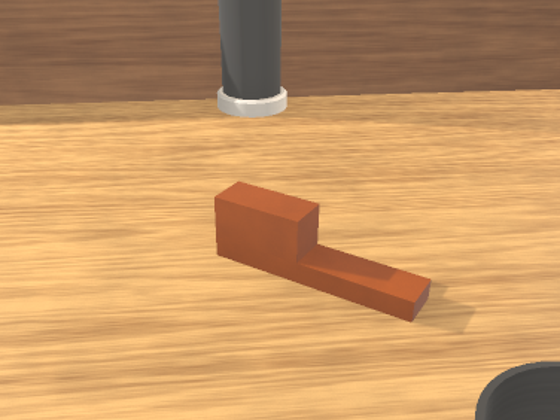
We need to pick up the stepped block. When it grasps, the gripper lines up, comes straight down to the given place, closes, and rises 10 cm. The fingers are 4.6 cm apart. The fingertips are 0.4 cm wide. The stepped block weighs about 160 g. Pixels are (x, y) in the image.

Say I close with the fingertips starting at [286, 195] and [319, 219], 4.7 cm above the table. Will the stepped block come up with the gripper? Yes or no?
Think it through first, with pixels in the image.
Way in: clear.
The fingers overlap it by 0.5 cm from their tips.
They meet a corner or a slope.
That's too steep for friction to hold.
Answer: No
